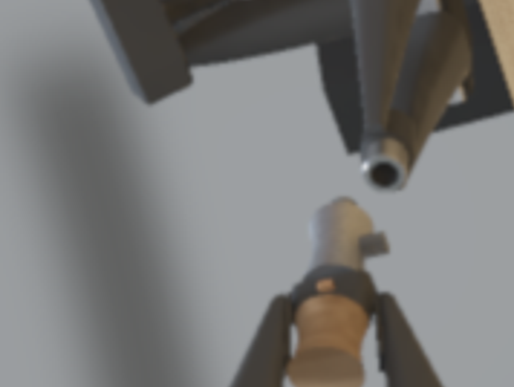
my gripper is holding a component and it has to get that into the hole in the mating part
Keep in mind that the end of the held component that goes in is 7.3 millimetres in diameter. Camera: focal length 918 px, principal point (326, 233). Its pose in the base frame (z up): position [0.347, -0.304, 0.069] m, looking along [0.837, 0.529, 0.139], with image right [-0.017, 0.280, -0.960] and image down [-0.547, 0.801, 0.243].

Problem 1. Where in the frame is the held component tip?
(343, 208)
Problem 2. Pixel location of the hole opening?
(384, 174)
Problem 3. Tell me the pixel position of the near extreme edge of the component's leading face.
(345, 195)
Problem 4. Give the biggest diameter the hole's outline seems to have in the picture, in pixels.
30
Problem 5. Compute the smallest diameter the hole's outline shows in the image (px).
26
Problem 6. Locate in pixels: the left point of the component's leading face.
(327, 206)
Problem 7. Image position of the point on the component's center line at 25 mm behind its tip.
(336, 278)
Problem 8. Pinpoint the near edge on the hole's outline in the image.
(386, 161)
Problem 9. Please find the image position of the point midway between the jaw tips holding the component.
(332, 300)
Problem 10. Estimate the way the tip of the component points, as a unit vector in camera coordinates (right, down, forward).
[0.08, -0.60, 0.80]
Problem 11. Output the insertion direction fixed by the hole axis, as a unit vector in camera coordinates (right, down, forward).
[0.12, -0.58, 0.81]
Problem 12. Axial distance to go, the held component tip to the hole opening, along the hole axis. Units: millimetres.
27.2 mm
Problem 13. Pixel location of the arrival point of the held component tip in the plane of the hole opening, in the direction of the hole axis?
(354, 149)
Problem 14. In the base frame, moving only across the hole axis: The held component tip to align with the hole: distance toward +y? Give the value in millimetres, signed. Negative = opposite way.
+8.9
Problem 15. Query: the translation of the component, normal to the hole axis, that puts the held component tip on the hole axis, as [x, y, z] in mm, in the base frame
[-0.8, 8.9, -5.6]
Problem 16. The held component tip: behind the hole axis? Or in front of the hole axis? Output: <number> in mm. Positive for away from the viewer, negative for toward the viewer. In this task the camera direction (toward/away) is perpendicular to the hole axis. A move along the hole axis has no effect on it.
-6.1
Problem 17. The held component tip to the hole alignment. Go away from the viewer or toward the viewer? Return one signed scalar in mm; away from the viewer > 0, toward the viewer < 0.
+6.1
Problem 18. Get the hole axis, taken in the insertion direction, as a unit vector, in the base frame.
[0.99, 0.00, -0.14]
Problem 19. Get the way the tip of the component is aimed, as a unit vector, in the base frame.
[0.99, -0.04, -0.11]
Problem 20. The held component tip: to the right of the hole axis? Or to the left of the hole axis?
Left
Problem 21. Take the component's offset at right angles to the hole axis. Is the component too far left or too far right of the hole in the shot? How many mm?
Left, 8.6 mm
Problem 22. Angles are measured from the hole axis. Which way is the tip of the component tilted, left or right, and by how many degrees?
Left, 3 degrees
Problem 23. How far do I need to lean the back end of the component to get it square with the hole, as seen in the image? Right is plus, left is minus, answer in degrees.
-3°
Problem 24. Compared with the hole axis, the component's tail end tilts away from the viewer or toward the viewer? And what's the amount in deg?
1° away
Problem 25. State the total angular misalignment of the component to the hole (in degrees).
3
